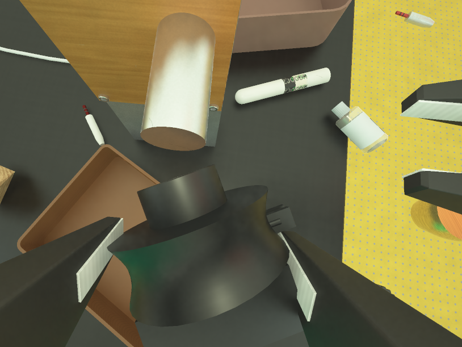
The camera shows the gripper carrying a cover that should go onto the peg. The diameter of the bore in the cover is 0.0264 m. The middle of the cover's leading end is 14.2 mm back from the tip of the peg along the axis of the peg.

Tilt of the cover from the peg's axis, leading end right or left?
left
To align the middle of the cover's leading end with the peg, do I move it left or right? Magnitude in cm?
left, 0.27 cm
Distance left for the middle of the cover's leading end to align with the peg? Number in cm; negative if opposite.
0.27
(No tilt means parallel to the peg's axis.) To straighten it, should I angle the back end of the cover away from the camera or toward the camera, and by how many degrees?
Toward the camera, 10.7 degrees
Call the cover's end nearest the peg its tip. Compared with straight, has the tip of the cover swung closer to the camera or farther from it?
closer
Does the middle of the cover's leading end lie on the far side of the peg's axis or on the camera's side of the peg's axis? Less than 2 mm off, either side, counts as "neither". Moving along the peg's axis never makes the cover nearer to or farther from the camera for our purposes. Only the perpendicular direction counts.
neither
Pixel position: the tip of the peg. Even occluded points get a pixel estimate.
(173, 140)
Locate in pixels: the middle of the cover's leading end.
(176, 177)
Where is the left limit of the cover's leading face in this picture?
(137, 191)
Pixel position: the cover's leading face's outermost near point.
(181, 175)
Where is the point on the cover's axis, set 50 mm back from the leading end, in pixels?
(222, 306)
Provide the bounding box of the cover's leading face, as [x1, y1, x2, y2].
[136, 163, 214, 191]
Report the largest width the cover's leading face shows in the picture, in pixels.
82 px
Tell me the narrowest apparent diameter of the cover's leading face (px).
1 px
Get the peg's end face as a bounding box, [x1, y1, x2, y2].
[140, 126, 205, 150]
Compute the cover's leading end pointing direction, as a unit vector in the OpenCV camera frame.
[-0.34, -0.94, -0.02]
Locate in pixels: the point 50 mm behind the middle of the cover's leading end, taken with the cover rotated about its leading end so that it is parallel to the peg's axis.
(157, 333)
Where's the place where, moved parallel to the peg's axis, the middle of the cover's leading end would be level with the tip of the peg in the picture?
(180, 140)
